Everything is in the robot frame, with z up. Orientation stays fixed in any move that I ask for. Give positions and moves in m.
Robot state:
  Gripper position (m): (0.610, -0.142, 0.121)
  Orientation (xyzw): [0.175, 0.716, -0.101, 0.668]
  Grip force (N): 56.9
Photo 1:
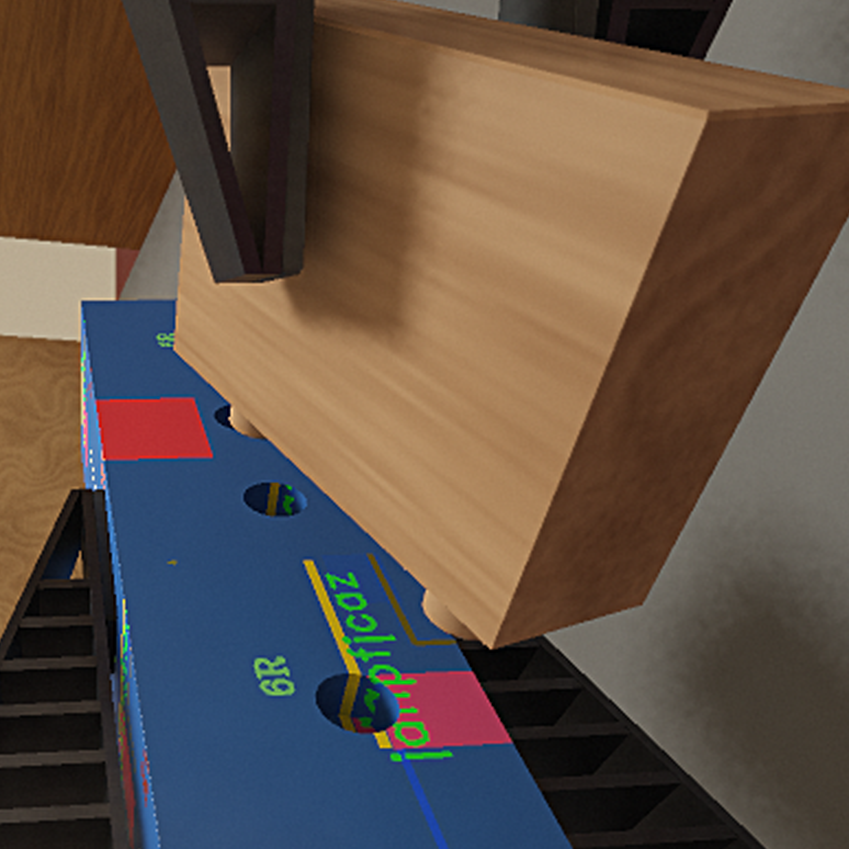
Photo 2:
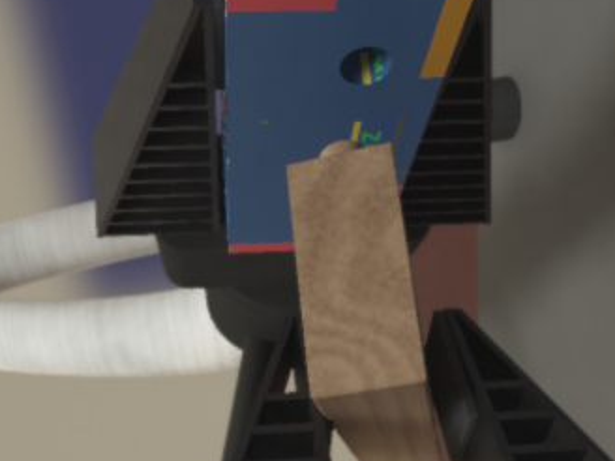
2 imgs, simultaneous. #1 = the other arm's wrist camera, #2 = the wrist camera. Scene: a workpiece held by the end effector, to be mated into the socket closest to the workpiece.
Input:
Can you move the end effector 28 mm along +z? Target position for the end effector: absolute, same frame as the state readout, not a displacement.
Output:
(0.610, -0.142, 0.149)
